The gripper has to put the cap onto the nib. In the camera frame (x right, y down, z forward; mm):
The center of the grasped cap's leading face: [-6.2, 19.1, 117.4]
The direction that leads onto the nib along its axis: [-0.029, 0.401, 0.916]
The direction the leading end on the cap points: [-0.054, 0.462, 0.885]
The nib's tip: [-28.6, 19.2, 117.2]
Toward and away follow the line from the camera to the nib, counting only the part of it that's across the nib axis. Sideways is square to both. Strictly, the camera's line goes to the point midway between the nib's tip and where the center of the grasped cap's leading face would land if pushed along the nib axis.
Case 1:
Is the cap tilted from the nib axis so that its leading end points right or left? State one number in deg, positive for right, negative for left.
-3
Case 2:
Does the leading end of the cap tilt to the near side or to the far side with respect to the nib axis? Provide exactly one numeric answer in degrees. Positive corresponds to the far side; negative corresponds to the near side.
-3
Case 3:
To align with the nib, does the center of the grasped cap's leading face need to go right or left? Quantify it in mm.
Left, 20.3 mm
